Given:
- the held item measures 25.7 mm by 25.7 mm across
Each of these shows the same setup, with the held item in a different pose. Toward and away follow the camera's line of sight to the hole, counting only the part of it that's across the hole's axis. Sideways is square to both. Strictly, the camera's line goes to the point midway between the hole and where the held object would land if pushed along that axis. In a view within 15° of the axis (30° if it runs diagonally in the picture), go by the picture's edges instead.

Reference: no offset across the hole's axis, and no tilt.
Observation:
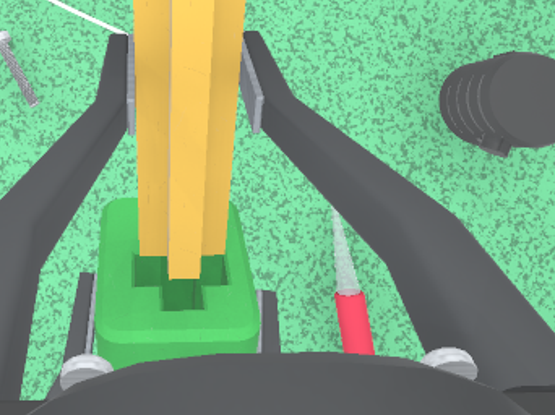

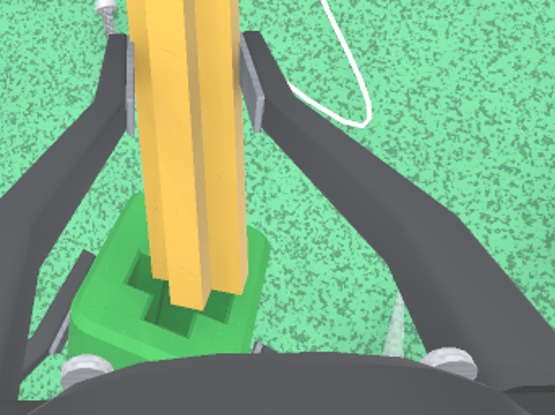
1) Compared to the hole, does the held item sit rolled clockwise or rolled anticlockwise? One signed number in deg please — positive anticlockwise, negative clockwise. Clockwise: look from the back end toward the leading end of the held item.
-2

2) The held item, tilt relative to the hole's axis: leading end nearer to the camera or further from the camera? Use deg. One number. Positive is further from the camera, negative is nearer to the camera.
-10

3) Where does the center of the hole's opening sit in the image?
(180, 283)

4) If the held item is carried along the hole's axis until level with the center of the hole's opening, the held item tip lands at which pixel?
(197, 286)

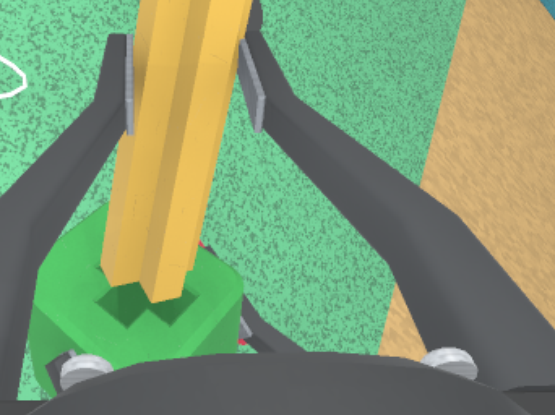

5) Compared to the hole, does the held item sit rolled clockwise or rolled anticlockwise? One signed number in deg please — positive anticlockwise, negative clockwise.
-24

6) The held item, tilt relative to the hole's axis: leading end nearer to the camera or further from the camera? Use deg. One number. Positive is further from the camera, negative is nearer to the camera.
-10

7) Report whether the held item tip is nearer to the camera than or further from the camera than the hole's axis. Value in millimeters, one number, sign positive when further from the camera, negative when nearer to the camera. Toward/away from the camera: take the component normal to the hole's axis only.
-2

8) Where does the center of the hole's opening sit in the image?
(145, 279)

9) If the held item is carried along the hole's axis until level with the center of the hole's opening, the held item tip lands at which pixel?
(147, 285)

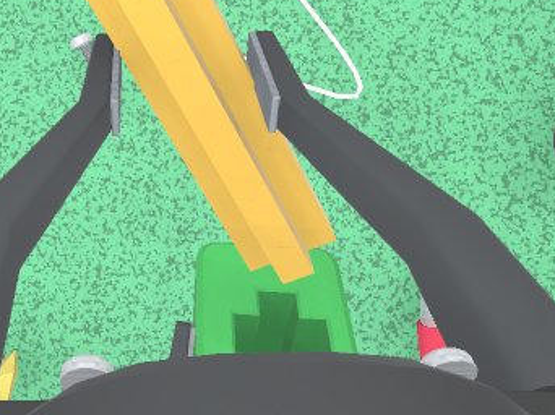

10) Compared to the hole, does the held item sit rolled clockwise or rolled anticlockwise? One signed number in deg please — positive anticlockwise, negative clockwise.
5

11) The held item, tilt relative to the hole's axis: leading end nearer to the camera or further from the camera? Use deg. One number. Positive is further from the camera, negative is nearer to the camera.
-3

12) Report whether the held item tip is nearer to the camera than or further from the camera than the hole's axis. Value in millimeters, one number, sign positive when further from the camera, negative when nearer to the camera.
8

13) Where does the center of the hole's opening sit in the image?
(282, 334)

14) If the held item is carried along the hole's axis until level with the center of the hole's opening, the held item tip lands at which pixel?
(276, 306)

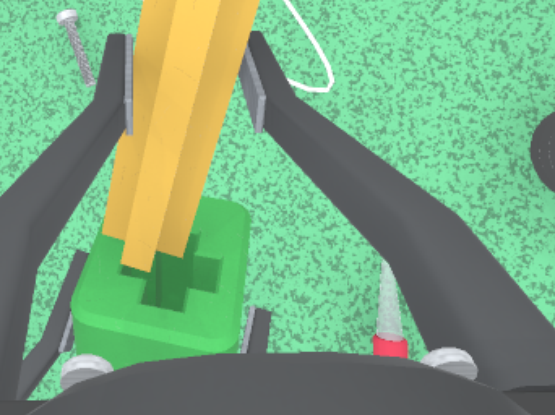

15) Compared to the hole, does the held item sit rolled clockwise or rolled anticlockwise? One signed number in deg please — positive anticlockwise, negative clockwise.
0

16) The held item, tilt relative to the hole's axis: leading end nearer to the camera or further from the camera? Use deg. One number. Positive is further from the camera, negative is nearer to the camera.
2

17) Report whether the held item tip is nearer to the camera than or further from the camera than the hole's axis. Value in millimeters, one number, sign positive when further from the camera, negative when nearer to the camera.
7

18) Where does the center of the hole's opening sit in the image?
(170, 264)

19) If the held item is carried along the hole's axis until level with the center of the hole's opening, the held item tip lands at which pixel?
(145, 246)

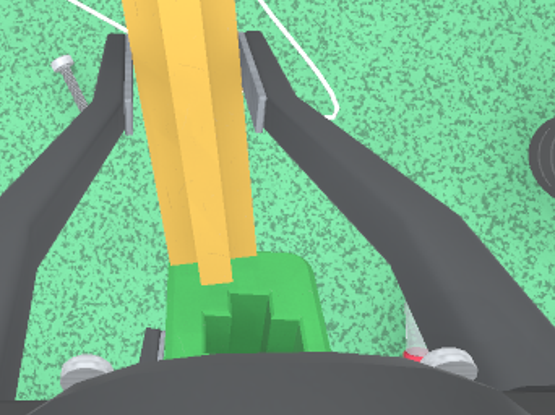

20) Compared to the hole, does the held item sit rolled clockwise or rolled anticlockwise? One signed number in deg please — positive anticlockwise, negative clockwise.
5

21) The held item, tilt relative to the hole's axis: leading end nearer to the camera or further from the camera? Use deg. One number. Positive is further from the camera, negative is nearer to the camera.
-1

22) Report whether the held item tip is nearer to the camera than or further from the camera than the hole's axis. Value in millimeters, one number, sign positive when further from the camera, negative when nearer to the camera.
11

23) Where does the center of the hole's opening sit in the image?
(253, 334)

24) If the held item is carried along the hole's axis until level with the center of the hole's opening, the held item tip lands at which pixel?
(208, 294)

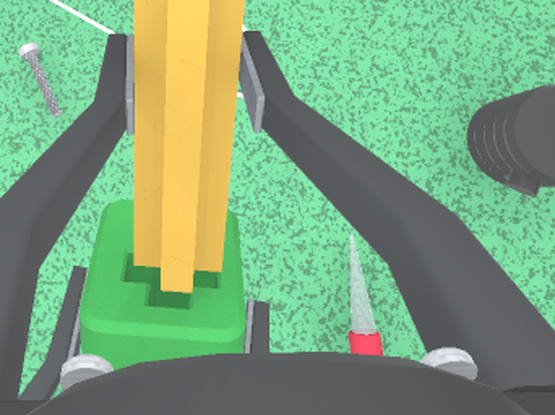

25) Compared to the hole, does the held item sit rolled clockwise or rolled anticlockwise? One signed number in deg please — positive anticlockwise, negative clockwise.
0

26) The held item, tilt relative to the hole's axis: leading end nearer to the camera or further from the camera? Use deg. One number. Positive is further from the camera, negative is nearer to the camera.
0

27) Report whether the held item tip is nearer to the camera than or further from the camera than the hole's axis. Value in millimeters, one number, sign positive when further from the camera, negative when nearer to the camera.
-6

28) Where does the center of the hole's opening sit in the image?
(171, 267)

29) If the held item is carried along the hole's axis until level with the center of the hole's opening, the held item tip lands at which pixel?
(177, 283)

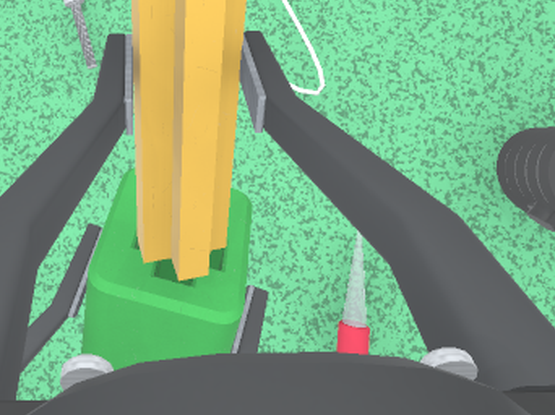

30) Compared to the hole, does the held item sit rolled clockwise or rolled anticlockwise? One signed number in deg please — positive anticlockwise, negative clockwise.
25

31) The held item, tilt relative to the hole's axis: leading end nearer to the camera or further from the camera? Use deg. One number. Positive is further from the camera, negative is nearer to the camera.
0

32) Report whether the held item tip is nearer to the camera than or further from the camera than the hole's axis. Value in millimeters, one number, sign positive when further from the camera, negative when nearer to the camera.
-9

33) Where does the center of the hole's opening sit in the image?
(180, 242)

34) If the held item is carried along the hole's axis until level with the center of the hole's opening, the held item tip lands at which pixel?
(177, 264)
